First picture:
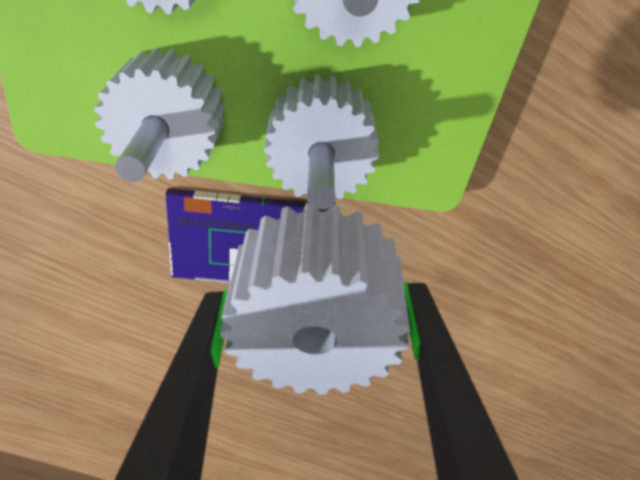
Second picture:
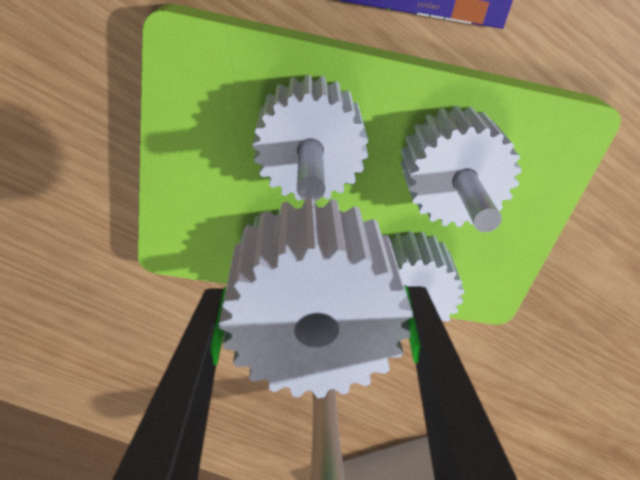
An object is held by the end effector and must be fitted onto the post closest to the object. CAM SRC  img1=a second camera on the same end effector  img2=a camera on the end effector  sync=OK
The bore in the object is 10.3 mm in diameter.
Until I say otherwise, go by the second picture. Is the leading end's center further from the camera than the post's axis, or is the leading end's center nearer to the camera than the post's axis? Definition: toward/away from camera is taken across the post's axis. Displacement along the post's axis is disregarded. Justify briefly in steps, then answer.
The second picture: leading end at (313, 271), post at (311, 189)
The first picture: leading end at (318, 269), post at (321, 197)
Let g be the gap along the axis, d the offset away from the second picture's camera, and s the offset to the right in the second picture
s ≈ 0.4 mm
In the second picture it looks 21.7 mm out along the axis: 0.47 g + 0.88 d = 21.7
In the first picture it looks 19.0 mm out along the axis: 0.54 g - 0.84 d + 0.05 s = 19.0
Solving: g = 40.1 mm, d = 3.2 mm
Answer: Further
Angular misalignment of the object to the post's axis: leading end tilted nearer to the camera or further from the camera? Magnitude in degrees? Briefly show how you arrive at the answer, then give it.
Leading end at (313, 271)
20 mm back along its center line: (316, 319)
If it were straight, that would be at (314, 322)
The difference has a component of 3.2 px nearer to the camera
At about 3.2 px/mm, that's 3.2 / 3.2 = 1.0 mm
Its tail end leans asin(1.0 / 20) = 3° that way, so its leading end points further from the camera
Answer: 3° further
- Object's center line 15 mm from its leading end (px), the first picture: (316, 311)
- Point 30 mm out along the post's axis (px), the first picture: (320, 254)
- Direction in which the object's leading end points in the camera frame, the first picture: [0.03, -0.65, 0.76]
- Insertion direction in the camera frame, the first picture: [0.01, -0.61, 0.80]
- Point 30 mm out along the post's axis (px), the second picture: (311, 239)
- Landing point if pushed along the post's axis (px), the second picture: (312, 197)
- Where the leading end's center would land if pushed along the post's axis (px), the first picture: (319, 189)
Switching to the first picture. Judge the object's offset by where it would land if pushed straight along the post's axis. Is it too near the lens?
Yes
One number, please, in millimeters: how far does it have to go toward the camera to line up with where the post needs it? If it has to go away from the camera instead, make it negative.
-3.1 mm
